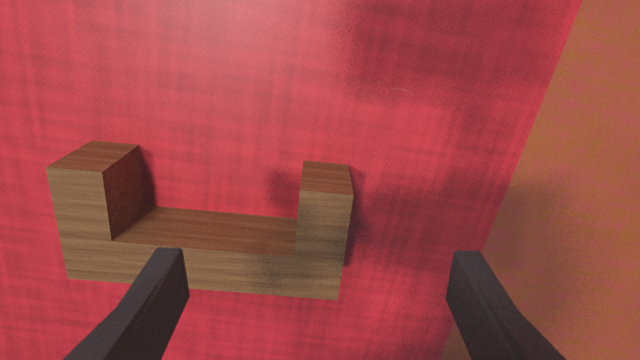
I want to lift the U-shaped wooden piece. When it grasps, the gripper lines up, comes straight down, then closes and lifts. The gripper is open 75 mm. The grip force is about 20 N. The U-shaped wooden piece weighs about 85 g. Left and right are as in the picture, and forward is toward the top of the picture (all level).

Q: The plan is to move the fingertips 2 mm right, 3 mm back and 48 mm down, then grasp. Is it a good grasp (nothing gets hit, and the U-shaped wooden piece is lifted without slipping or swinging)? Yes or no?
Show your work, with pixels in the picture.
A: Open fingertips: [231, 205] and [417, 207]
Their height above the table: 38 mm
Way in: clear.
Between the pads: nothing. They close 4 mm short of it.
Answer: No
